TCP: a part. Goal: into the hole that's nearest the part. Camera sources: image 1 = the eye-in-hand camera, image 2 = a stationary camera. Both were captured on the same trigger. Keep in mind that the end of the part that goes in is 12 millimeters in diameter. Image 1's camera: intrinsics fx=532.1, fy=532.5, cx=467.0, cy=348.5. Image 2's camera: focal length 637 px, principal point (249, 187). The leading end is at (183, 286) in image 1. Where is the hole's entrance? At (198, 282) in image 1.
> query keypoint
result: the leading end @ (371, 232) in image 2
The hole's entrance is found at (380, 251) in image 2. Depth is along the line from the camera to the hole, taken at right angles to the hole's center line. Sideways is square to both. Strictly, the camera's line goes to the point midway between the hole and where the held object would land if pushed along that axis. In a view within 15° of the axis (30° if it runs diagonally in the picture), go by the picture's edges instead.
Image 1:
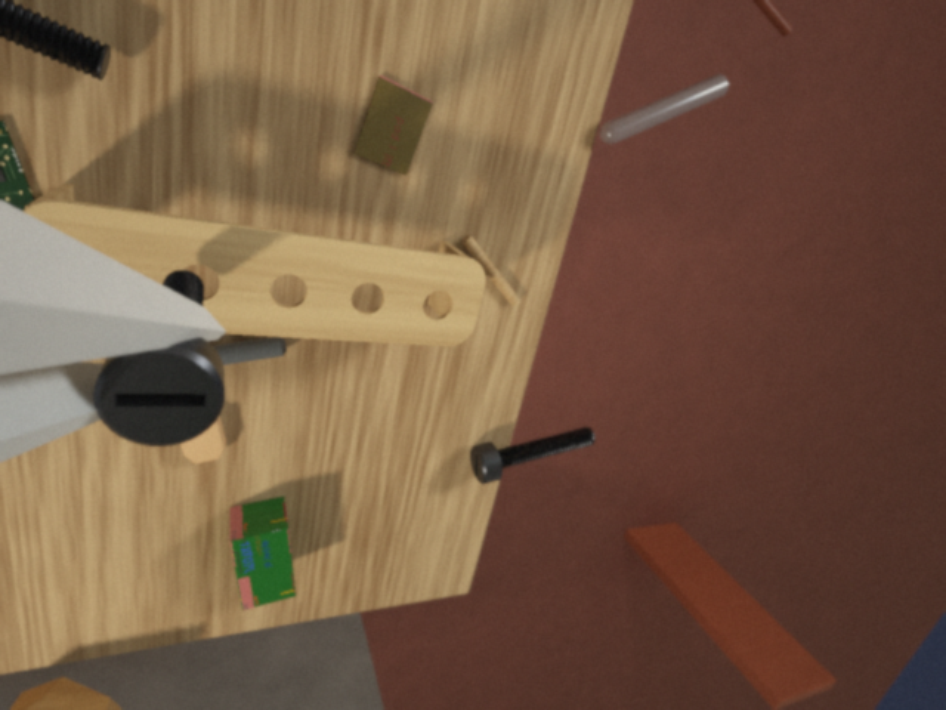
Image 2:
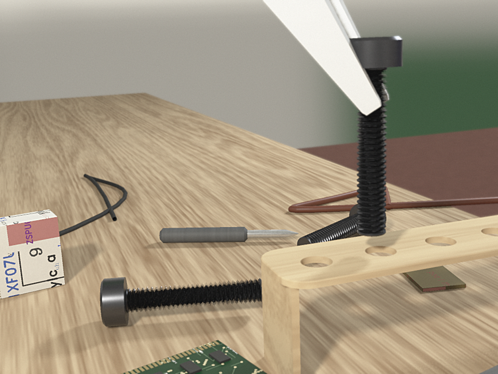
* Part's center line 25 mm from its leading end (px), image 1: (178, 313)
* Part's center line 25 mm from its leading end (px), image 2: (371, 171)

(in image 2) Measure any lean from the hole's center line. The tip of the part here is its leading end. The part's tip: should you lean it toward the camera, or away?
away

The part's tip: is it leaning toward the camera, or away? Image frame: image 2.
toward

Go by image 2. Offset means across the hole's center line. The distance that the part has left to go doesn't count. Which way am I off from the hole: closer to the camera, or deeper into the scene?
Closer to the camera.

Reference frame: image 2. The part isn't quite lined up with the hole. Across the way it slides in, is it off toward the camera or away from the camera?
toward
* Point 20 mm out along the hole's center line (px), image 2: (381, 203)
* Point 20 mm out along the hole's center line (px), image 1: (195, 303)
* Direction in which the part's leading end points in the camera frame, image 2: [0.04, 0.98, 0.21]

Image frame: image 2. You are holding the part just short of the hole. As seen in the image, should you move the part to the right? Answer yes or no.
Yes

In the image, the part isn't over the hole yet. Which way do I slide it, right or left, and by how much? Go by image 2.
Right, 3.8 mm
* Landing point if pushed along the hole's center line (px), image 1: (185, 279)
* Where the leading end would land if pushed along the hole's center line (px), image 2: (371, 251)

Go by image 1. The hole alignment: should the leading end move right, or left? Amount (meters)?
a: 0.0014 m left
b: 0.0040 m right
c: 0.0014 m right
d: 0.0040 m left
b

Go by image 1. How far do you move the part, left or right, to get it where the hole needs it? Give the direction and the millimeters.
4.0 mm right
